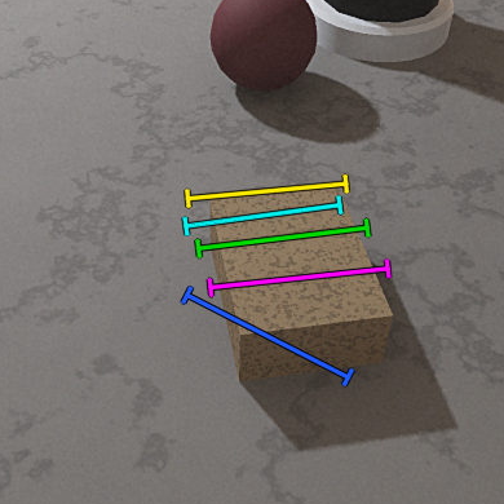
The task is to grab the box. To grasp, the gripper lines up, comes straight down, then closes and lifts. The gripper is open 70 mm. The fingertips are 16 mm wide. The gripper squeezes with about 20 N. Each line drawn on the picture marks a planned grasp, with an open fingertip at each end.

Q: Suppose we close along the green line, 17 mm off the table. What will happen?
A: It's held firmly, and lifts cleanly.
